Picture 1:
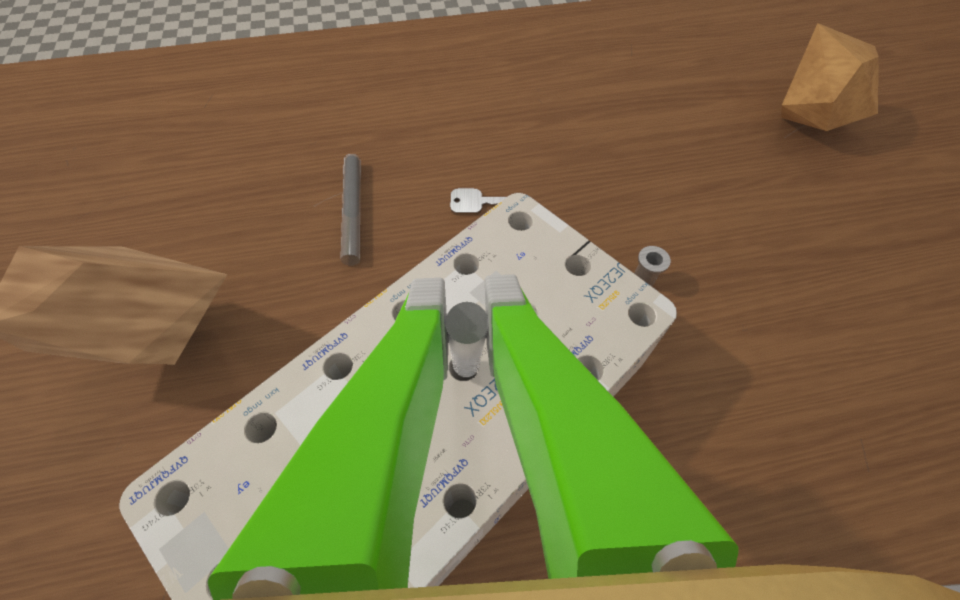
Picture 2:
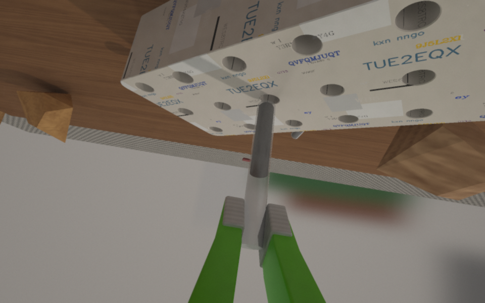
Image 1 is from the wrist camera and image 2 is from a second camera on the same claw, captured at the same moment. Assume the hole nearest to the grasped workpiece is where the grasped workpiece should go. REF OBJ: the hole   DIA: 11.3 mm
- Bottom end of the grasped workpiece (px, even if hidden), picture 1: (466, 364)
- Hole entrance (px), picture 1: (463, 367)
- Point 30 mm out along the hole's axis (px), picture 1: (461, 332)
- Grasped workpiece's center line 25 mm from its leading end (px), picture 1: (466, 354)
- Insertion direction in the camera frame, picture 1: [-0.01, 0.50, 0.87]
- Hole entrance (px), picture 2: (269, 99)
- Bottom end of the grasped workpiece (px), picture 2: (266, 105)
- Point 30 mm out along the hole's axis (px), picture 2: (261, 149)
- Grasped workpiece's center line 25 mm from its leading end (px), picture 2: (262, 142)
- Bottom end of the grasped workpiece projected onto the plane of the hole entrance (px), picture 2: (267, 98)
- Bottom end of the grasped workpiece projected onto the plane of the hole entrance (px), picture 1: (466, 368)
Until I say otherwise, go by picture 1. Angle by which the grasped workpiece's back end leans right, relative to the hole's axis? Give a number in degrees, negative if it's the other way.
0
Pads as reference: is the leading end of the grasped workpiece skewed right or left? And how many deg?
1 degree left
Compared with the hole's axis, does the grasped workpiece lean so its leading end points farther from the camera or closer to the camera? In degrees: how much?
16 degrees farther
